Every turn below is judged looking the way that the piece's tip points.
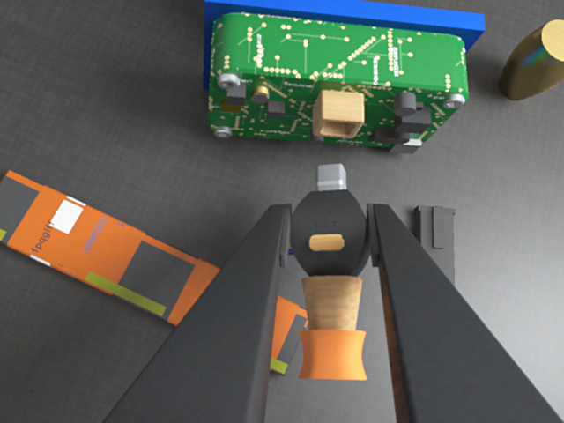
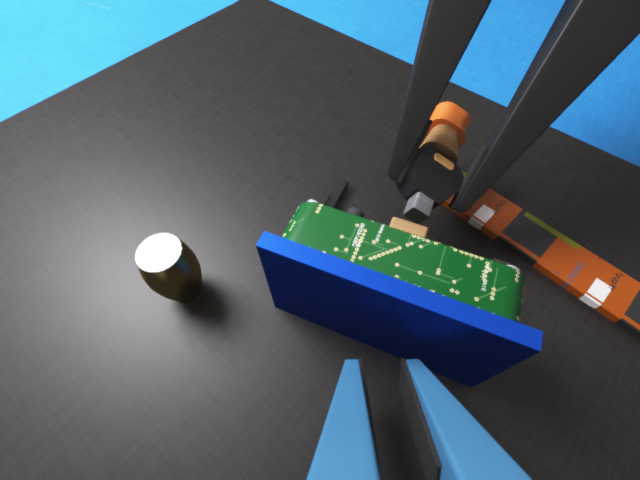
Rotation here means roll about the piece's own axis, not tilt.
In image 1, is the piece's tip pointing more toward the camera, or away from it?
Away
